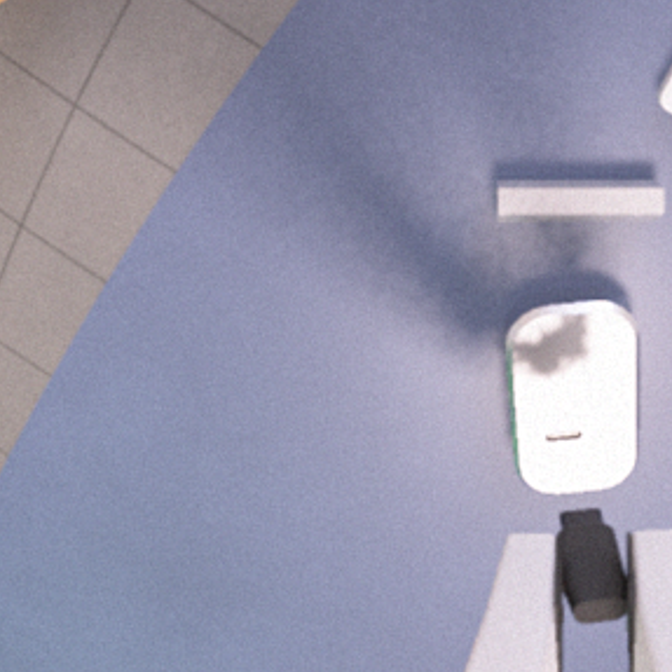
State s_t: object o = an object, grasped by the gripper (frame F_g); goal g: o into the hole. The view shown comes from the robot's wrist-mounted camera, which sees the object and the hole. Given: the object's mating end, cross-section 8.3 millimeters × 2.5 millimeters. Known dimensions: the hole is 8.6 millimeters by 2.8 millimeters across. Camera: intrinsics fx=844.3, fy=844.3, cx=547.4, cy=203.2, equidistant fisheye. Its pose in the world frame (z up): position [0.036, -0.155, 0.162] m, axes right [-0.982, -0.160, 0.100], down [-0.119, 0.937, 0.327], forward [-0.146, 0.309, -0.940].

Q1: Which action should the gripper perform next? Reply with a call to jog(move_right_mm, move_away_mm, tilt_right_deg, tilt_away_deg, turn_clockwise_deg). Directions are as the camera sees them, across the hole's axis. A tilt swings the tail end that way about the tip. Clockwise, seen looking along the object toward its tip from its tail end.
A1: jog(0.0, 0.1, 0, 0, 0)

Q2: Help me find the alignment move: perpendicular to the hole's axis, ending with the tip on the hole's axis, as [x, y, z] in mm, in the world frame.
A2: [0.0, 0.1, 0.0]

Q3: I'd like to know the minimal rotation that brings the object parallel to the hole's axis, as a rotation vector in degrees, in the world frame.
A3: [0, 0, 0]

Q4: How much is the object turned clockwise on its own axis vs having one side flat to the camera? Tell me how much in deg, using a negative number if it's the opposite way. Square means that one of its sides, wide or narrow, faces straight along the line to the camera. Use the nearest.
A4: 7

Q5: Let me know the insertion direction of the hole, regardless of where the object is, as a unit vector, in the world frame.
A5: [0.00, 0.00, -1.00]

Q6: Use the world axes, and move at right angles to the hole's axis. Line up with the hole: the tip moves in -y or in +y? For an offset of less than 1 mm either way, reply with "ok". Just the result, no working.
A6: ok

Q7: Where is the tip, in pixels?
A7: [579, 513]

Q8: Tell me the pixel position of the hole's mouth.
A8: [563, 436]

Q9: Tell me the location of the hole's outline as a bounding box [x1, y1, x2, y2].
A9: [544, 429, 582, 442]

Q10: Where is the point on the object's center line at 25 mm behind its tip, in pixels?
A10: [599, 604]

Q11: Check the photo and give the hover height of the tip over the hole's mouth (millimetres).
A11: 26.8 mm

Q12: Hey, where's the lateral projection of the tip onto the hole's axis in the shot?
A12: [579, 513]

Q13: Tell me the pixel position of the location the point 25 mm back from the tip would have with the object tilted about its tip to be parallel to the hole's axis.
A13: [599, 604]

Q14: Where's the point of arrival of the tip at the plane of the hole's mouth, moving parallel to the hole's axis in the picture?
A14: [563, 436]
